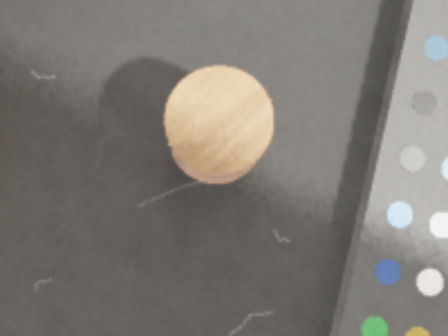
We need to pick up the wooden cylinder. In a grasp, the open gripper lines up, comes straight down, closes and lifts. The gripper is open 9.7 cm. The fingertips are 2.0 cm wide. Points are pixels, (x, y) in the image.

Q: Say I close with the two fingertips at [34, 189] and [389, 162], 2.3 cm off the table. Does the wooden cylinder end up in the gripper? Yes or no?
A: Yes
